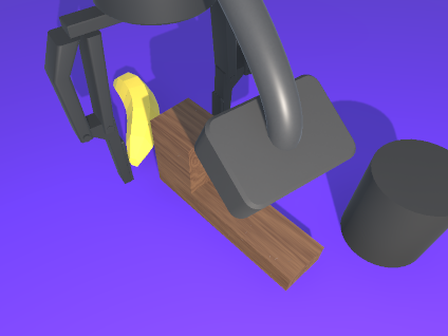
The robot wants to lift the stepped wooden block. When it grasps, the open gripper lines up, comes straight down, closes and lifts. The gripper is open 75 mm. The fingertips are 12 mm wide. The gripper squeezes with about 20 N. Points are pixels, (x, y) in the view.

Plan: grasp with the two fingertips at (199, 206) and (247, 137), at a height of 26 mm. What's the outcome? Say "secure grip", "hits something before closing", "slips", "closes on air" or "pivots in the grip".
slips
